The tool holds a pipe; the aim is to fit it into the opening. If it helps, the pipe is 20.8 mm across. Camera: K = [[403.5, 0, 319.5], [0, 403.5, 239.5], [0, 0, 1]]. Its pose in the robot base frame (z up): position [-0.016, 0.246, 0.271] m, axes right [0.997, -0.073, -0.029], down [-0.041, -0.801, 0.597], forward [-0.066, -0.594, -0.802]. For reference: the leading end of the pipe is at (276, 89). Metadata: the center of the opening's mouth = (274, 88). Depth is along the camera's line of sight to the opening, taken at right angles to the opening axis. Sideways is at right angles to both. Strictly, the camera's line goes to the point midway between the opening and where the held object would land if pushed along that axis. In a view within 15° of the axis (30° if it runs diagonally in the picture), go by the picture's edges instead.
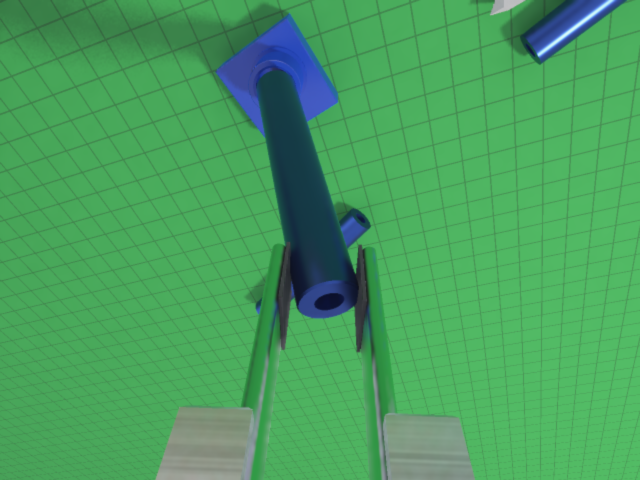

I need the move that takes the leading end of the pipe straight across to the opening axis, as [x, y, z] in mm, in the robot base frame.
[-2.5, -2.3, 0.0]
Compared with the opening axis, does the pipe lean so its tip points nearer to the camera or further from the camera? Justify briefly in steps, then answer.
Tip at (276, 89)
50 mm back along its center line: (290, 145)
If it were straight, that would be at (262, 124)
The difference has a component of 10.0 px further from the camera
At about 2.14 px/mm, that's 10.0 / 2.14 = 4.7 mm
Its tail end leans asin(4.7 / 50) = 5° that way, so its tip points nearer to the camera
Answer: nearer
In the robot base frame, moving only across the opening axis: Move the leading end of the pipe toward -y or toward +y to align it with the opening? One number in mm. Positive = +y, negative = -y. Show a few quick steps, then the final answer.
Move to the right ≈ -1.0 mm, along [0.87, -0.49, 0.00]
Move further from the camera ≈ 3.2 mm, along [-0.49, -0.87, 0.00]
y: -1.0 × -0.49 + 3.2 × -0.87 = -2.3 mm
Answer: -2.3
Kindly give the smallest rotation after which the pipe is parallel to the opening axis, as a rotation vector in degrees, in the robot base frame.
[-13, -12, 0]
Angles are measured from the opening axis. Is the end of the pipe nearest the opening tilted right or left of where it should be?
left
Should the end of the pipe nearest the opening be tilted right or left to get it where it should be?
right
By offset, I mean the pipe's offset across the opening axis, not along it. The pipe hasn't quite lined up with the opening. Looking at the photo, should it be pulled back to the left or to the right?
It should be pulled back to the left.
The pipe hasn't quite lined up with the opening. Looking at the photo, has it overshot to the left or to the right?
It has overshot to the right.
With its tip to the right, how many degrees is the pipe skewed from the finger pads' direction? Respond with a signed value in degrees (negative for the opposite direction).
-13
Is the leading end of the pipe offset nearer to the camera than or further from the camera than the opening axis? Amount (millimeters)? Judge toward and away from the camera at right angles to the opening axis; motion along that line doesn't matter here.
nearer, 3.2 mm
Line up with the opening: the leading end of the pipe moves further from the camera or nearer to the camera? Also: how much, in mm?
further, 3.2 mm
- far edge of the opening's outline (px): (267, 105)
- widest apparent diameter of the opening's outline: 40 px
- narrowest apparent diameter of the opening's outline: 37 px
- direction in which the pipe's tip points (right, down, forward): [-0.19, -0.74, 0.65]
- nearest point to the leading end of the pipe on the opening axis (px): (272, 94)
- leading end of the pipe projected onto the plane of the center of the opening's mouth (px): (278, 83)
